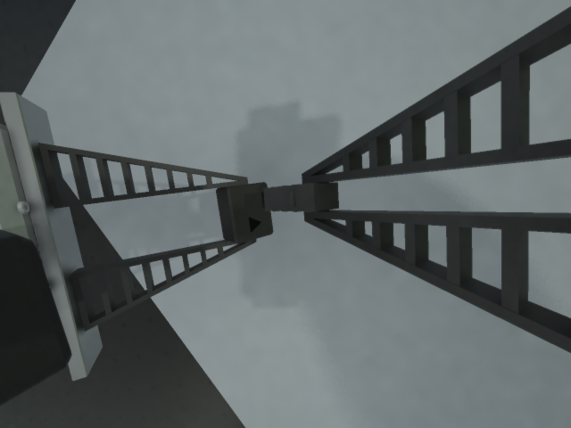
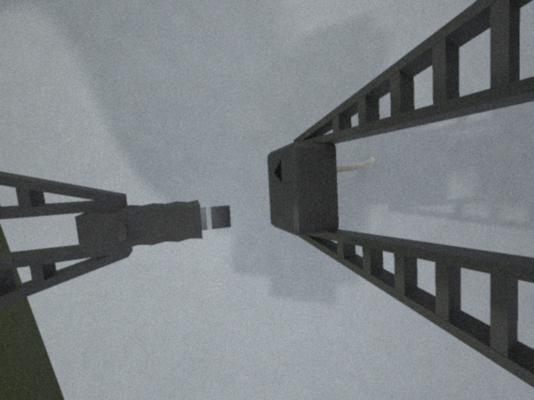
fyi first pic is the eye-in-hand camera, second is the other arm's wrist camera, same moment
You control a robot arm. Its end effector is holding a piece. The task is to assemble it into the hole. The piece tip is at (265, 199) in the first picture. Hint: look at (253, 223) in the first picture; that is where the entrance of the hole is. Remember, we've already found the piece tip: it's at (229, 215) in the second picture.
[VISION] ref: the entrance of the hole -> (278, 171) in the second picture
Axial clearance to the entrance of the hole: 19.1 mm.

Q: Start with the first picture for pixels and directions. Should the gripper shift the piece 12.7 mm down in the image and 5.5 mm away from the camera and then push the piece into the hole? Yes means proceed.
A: No. Roll the piece 5° counterclockwise, as seen from its back end. Then make that move, and guide it straight in.
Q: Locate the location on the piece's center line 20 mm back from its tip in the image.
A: (292, 198)
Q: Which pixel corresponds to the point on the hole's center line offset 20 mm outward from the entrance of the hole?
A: (274, 226)
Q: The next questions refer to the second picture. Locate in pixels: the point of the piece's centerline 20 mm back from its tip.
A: (162, 221)
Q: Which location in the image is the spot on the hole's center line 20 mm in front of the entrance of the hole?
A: (222, 173)
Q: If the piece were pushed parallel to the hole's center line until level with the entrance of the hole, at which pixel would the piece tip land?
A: (283, 210)
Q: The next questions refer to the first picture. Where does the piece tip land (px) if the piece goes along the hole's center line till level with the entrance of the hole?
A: (246, 199)
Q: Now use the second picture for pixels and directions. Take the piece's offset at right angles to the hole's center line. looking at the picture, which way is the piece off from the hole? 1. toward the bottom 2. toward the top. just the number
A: 1
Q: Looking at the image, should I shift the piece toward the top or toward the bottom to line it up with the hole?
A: Shift it toward the top of the image.
